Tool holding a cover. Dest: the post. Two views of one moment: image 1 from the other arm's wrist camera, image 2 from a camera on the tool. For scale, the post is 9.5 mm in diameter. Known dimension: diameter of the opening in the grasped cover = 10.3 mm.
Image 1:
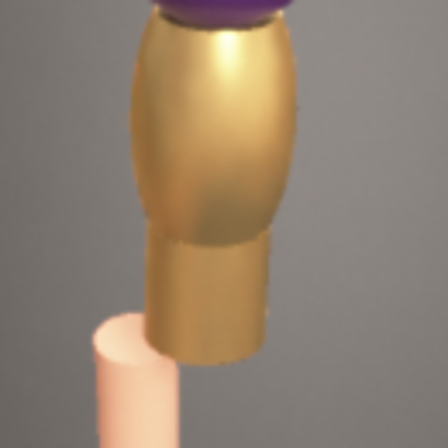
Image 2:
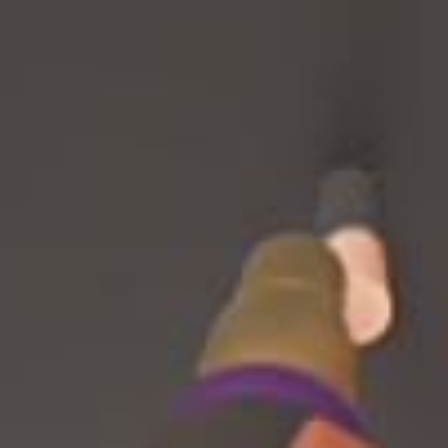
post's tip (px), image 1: (135, 338)
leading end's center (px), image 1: (204, 336)
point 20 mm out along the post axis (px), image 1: (130, 198)
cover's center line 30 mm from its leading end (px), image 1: (214, 93)
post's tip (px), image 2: (355, 309)
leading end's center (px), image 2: (295, 281)
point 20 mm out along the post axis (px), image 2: (357, 353)
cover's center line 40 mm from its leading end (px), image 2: (268, 429)
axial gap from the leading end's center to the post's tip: 3.8 mm
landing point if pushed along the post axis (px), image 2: (296, 274)
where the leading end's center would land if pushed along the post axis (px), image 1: (204, 363)
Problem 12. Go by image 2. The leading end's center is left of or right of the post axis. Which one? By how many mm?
left, 7.9 mm
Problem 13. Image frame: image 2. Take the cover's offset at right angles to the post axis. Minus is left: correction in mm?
7.9 mm
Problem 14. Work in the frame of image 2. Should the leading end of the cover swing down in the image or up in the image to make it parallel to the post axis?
down
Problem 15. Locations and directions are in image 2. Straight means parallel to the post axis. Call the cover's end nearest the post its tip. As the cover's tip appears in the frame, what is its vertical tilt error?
Tip tilted up
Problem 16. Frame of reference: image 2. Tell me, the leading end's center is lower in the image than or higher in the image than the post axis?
higher
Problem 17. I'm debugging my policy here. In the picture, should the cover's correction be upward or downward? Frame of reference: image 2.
Downward
